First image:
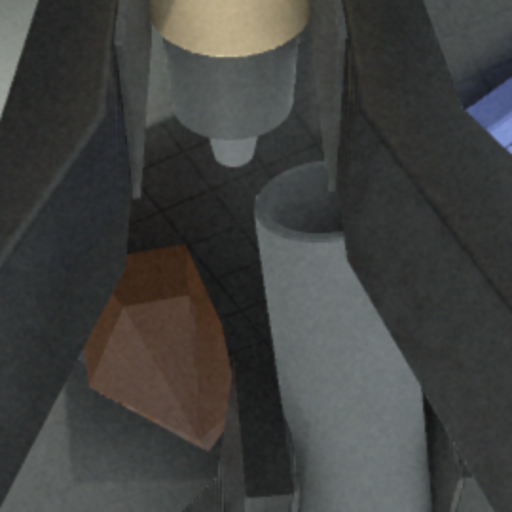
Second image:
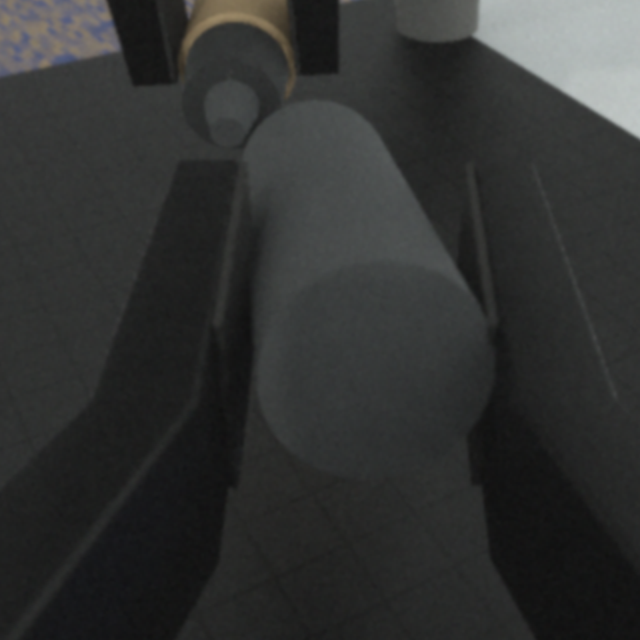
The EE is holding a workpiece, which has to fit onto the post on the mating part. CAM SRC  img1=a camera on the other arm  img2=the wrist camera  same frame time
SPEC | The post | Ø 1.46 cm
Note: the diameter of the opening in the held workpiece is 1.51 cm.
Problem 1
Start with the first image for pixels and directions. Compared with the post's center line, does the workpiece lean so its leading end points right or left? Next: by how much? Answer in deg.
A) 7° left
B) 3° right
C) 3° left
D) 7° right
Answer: A
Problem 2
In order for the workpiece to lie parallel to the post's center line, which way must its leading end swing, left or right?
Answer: Right
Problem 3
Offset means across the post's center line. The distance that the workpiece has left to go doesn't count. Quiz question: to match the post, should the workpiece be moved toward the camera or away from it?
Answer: Toward it
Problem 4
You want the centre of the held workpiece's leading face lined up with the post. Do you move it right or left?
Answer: Left
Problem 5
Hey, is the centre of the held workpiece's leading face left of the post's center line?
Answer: No
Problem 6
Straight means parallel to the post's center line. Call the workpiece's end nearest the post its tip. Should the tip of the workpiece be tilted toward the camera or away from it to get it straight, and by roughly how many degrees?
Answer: Toward the camera, 13°
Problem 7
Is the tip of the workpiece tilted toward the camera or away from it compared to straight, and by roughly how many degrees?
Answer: Away from the camera, 13°
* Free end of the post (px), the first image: [233, 153]
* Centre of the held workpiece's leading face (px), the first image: [327, 196]
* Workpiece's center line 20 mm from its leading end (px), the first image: [344, 336]
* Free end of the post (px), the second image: [227, 132]
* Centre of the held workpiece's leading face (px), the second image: [314, 171]
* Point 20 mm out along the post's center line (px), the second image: [214, 215]
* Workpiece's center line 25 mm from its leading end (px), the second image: [336, 240]
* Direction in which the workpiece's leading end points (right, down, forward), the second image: [-0.18, -0.32, 0.93]
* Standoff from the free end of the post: 9 mm
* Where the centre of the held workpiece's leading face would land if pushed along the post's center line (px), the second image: [315, 137]
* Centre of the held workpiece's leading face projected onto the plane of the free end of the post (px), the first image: [329, 140]
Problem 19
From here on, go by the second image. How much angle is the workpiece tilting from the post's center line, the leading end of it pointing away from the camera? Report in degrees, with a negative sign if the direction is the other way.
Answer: 14
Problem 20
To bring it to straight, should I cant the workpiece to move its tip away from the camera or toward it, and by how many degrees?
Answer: Tip toward the camera, 14°
